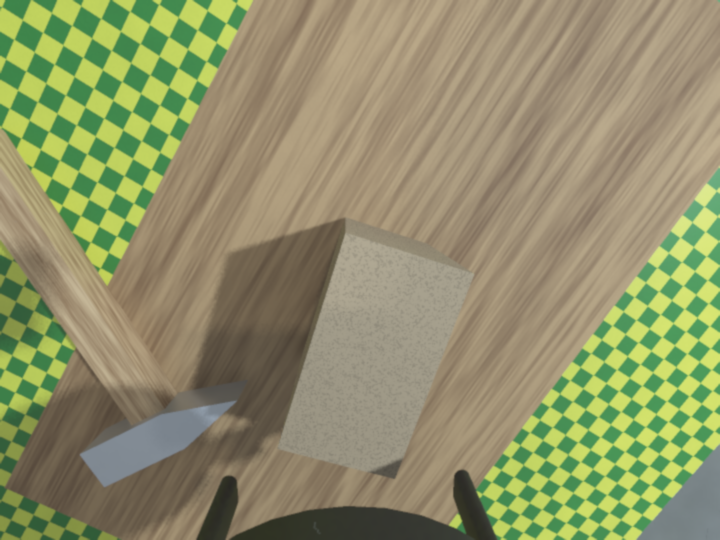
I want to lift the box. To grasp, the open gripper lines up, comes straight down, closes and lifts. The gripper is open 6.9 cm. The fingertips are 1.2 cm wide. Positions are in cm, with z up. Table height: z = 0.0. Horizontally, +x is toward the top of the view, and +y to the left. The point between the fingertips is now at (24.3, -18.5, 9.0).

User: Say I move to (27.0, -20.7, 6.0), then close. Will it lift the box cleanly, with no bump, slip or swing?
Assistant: No

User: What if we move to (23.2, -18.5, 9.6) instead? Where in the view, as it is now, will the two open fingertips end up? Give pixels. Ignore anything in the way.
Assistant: (236, 532) and (455, 526)
